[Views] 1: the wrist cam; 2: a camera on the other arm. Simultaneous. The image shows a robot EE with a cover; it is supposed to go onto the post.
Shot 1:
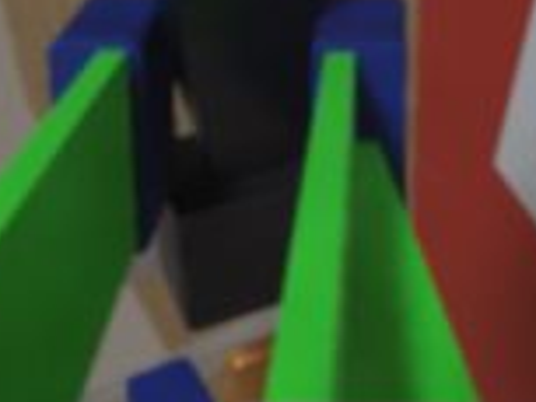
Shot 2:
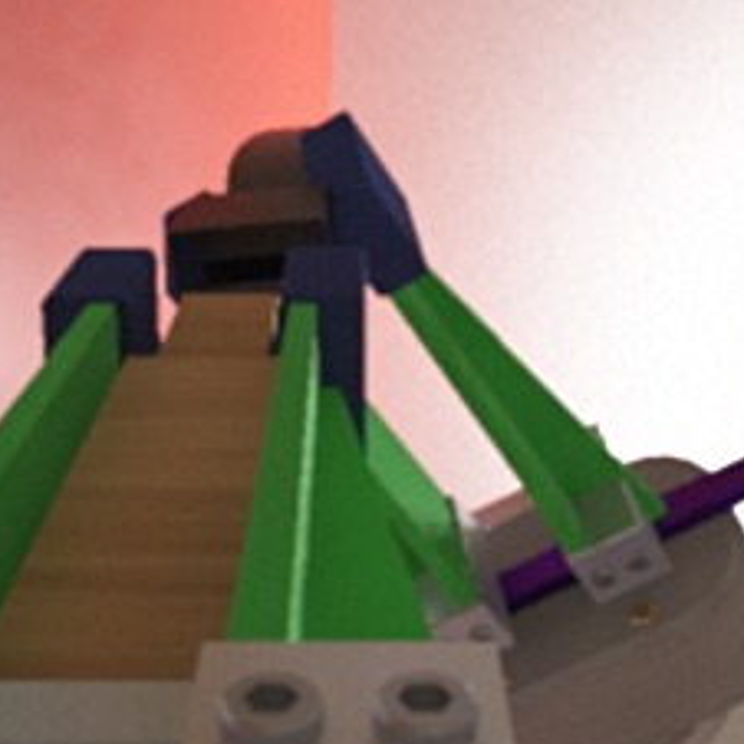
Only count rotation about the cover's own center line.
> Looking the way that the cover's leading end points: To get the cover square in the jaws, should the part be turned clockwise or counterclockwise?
clockwise
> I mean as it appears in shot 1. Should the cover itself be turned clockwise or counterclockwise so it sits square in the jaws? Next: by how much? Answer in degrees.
clockwise, 24.8 degrees
